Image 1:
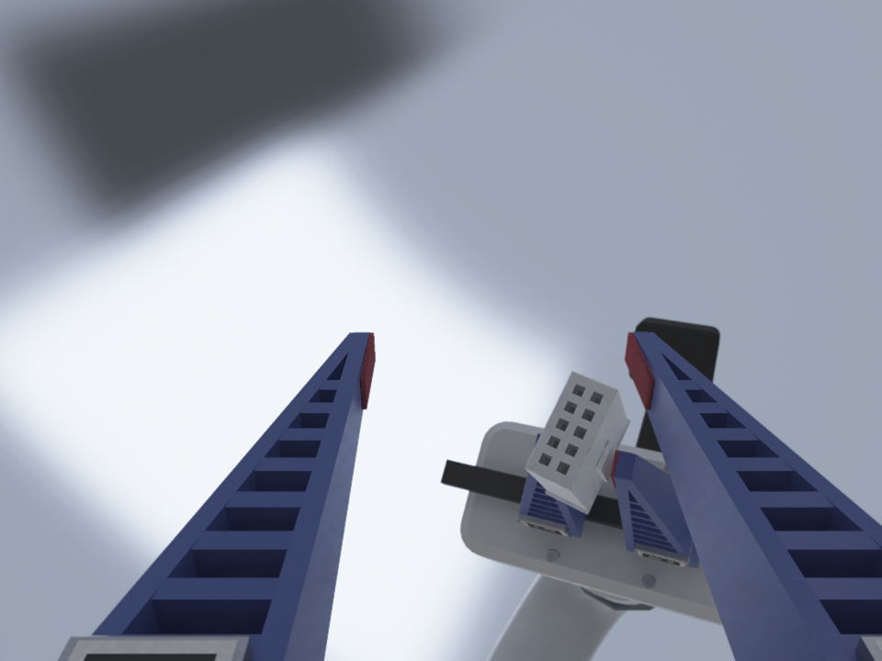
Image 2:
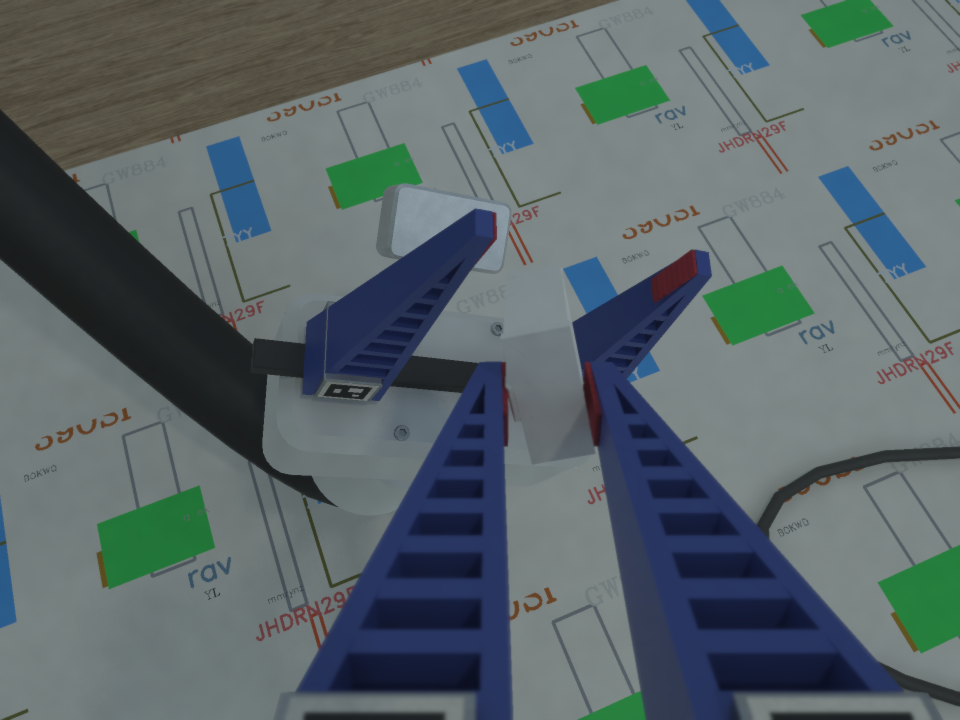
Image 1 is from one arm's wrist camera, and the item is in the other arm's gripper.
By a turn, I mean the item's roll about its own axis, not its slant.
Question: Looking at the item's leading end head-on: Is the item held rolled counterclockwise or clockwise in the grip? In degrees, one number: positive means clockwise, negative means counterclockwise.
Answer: 13
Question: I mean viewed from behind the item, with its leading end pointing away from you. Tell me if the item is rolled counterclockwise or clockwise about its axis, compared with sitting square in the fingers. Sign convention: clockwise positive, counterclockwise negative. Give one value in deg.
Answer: -13
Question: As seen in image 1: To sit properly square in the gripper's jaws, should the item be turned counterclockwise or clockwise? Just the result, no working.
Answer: Counterclockwise
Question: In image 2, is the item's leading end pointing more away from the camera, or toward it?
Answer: Away
